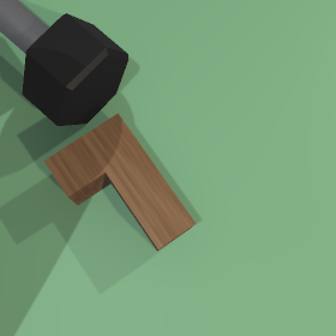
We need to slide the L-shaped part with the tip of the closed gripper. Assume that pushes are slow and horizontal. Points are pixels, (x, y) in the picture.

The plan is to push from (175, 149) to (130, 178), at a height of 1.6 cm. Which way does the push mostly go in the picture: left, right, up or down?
left

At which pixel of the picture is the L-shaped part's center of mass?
(124, 182)

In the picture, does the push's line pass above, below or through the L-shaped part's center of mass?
Through it

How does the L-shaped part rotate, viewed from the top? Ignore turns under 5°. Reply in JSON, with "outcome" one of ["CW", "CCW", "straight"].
{"outcome": "straight"}
